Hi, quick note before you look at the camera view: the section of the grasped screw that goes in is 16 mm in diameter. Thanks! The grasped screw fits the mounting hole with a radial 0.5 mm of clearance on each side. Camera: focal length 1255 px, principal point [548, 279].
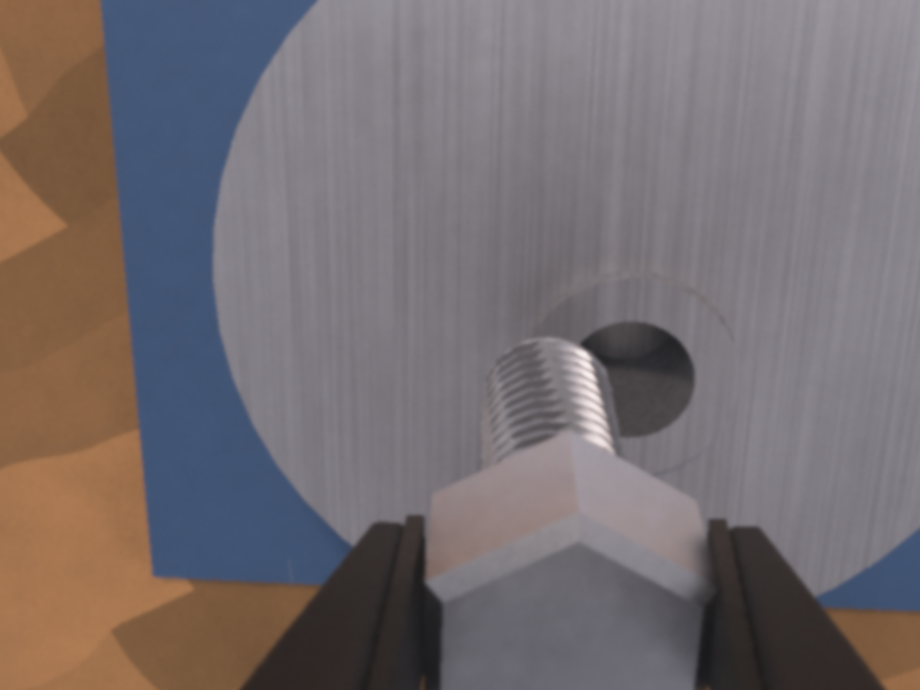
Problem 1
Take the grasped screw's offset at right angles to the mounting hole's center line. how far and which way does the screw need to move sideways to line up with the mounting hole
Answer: 10.7 mm right

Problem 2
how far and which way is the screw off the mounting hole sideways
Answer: 10.7 mm left

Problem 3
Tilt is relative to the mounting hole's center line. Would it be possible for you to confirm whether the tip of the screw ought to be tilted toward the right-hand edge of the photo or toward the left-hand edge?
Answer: It ought to be tilted toward the right-hand edge.

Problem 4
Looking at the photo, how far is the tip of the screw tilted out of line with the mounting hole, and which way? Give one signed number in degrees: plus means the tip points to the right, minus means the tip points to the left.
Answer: -3°

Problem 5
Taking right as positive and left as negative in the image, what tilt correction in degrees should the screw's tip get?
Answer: 3°

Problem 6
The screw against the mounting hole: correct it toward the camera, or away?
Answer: away

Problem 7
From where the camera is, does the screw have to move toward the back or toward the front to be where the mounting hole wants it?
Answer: back

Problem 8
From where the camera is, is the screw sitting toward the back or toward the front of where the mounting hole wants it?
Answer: front
